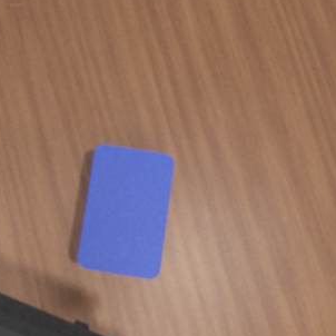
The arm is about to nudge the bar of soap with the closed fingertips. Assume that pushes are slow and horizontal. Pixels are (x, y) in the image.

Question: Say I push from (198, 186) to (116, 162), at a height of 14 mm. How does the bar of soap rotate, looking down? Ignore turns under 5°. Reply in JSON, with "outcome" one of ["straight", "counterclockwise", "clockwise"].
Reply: {"outcome": "counterclockwise"}

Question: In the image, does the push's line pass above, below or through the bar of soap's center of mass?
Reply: Above it

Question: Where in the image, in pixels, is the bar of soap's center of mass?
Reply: (125, 211)

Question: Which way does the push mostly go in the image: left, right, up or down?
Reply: left
